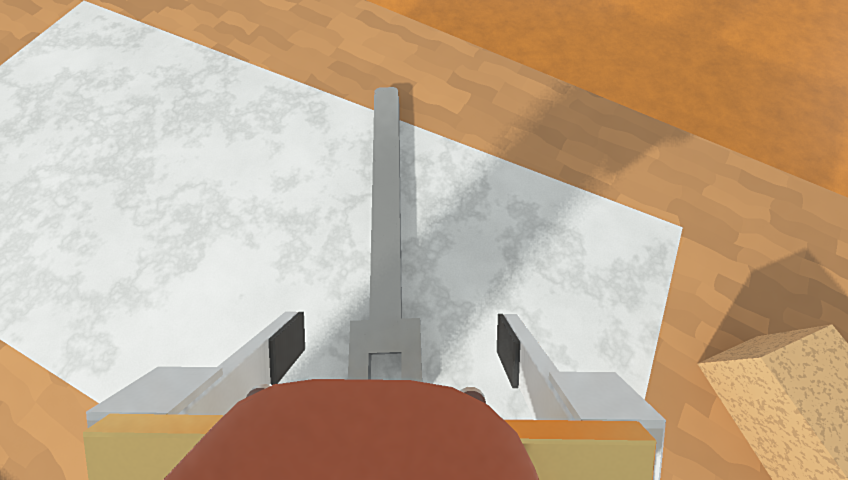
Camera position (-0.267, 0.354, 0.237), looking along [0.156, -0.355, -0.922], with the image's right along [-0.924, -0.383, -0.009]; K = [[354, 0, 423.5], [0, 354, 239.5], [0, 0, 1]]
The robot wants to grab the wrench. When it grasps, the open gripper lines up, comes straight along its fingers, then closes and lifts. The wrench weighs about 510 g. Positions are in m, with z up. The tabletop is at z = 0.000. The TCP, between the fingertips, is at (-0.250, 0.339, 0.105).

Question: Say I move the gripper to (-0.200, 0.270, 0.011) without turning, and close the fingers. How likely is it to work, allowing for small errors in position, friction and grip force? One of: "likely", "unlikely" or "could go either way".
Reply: likely

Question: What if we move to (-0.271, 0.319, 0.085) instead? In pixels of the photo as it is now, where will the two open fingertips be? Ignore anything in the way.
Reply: (387, 311) and (551, 312)

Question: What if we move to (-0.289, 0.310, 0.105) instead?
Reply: (433, 295) and (619, 297)

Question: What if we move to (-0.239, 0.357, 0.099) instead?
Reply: (260, 367) and (450, 369)

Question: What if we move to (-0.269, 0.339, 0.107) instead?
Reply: (350, 350) and (550, 353)

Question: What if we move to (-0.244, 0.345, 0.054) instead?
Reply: (322, 351) and (463, 353)

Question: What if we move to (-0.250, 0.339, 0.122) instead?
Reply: (288, 322) and (506, 324)

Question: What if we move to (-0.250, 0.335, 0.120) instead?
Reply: (298, 309) and (509, 312)
